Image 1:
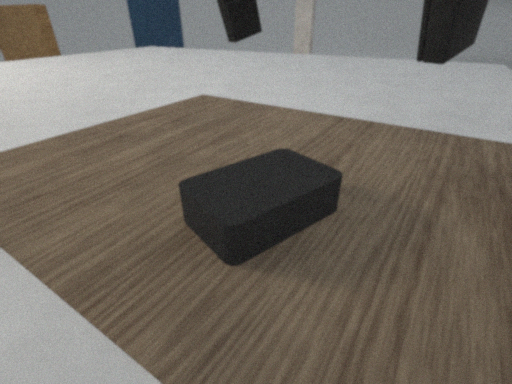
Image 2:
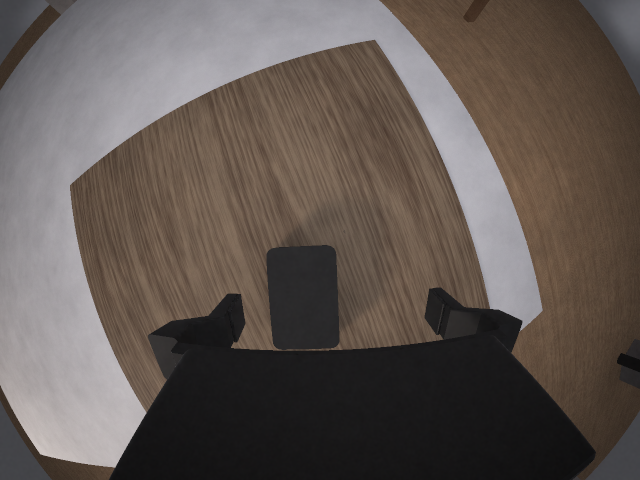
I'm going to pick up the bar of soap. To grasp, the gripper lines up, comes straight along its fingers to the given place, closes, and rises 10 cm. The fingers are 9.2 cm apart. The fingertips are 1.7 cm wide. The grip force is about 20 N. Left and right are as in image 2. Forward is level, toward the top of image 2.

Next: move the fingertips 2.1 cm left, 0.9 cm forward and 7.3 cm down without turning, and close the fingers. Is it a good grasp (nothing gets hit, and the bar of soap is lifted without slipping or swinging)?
Yes

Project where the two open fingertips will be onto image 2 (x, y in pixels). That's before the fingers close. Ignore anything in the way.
(243, 272) and (362, 271)

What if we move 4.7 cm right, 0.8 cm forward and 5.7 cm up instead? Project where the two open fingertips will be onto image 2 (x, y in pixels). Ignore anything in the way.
(359, 338) and (576, 299)

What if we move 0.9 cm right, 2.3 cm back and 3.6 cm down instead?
(275, 330) and (415, 324)

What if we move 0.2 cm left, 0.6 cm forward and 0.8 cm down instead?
(243, 294) and (418, 289)

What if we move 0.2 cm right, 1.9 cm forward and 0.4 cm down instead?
(248, 271) and (428, 266)

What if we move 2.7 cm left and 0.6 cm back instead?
(195, 317) and (374, 318)

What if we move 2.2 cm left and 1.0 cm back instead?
(205, 324) and (385, 325)

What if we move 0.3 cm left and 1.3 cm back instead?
(239, 333) and (419, 328)

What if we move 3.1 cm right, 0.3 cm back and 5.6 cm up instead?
(298, 372) and (549, 332)
